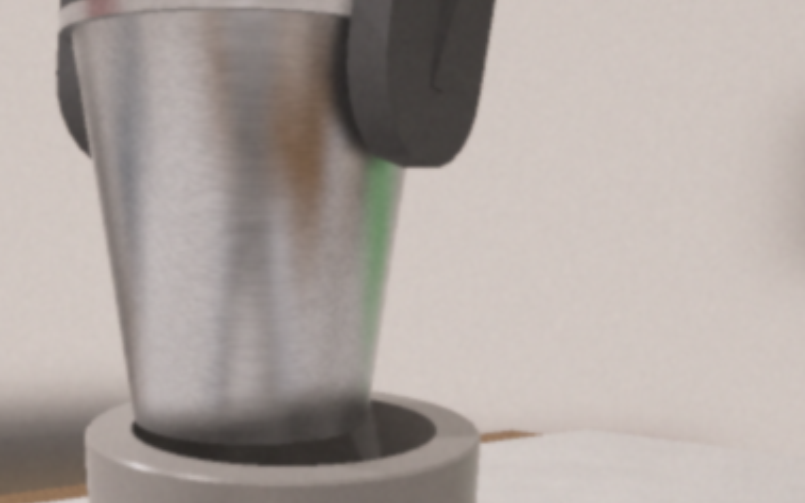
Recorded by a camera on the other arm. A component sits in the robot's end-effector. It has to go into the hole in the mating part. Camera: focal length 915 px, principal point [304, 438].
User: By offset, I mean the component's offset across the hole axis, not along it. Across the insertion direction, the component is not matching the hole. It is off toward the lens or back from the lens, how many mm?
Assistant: Back from the lens, 3.9 mm.
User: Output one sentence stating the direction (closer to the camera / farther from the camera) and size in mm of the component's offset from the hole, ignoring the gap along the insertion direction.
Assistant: The component is 3.9 mm farther from the camera.
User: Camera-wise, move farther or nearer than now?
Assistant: Nearer
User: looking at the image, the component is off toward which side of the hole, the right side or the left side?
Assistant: the left side
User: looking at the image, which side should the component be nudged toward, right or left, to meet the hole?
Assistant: right
